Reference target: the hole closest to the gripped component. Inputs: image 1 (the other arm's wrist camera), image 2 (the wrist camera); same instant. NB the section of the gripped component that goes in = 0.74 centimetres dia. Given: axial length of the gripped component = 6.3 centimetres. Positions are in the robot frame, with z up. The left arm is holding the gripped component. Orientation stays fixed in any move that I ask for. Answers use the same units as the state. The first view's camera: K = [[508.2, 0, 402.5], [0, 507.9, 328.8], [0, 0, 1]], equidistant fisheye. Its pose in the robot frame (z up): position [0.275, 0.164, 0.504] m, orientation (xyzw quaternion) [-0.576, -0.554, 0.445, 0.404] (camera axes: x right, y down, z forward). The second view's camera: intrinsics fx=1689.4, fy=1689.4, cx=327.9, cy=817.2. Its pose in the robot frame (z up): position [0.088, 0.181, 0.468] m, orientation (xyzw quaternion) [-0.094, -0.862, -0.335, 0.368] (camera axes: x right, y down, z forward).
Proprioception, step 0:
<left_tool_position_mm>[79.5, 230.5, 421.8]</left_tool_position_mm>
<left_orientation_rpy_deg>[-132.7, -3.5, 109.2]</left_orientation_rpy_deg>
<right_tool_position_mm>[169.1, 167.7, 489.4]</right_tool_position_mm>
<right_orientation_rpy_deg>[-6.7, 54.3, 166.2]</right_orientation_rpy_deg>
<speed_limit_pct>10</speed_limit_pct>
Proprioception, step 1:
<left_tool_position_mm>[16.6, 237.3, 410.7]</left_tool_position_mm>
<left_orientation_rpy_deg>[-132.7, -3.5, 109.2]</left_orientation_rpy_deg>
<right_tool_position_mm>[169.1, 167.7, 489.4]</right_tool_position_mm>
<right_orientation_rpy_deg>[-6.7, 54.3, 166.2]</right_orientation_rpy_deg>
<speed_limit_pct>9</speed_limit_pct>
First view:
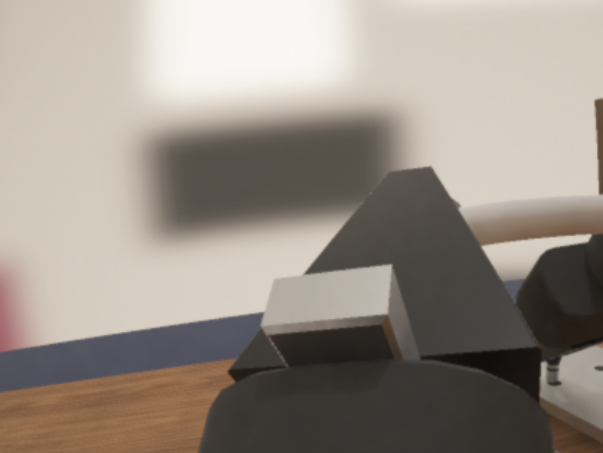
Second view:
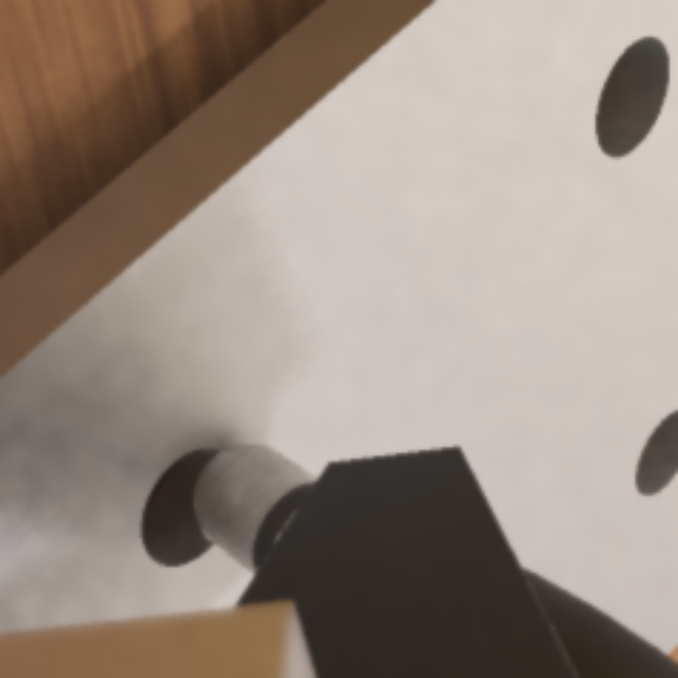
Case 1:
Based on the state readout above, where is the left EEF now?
[16.6, 237.3, 410.7]
